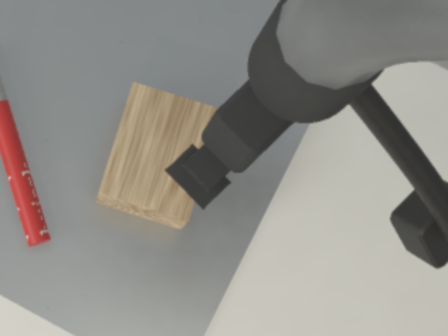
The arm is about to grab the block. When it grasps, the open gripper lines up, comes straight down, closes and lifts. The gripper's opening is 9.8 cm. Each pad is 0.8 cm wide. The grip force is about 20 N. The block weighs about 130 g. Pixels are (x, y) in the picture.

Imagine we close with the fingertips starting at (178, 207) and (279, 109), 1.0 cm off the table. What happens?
A finger hits the block on the way in.
